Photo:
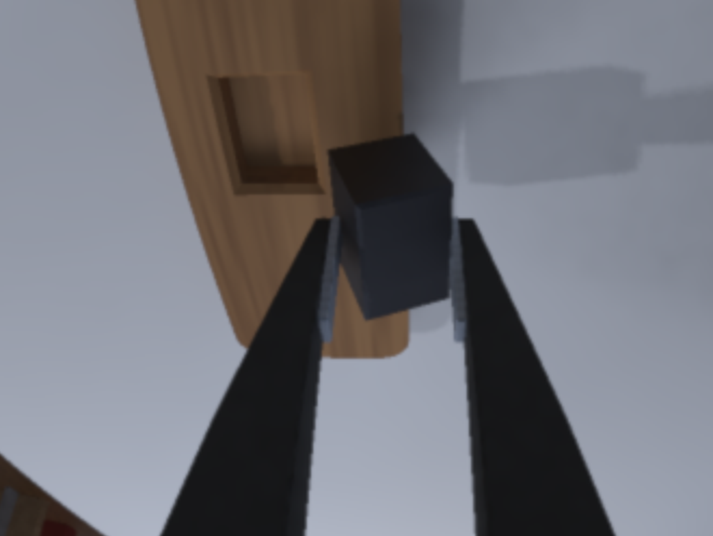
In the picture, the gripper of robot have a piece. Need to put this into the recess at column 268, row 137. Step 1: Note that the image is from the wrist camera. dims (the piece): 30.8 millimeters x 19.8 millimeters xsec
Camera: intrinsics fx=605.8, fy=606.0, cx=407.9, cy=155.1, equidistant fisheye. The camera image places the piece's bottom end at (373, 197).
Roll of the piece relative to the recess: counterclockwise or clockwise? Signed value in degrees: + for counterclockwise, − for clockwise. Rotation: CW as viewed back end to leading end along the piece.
-1
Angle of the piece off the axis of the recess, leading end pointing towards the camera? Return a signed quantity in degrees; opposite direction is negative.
-11
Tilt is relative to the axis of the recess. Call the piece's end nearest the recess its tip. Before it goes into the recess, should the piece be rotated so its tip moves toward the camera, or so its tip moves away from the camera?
It should be rotated so its tip moves toward the camera.
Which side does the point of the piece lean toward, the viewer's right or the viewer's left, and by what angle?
The viewer's left, 18°
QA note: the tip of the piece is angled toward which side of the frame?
Left
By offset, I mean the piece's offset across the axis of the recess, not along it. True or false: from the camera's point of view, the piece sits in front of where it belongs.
False
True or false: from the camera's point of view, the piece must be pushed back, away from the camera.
False
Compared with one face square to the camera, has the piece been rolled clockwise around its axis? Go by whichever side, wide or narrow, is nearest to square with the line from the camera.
Yes
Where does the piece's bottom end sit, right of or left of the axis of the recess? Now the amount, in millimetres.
27 mm right
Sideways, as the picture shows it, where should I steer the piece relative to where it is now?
Further left
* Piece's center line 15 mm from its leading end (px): (394, 234)
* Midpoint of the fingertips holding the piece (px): (394, 228)
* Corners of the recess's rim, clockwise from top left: (215, 81), (303, 78), (318, 188), (240, 189)
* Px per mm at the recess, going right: 4.2
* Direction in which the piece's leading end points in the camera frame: [-0.34, -0.47, 0.81]
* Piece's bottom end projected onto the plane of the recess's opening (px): (375, 172)
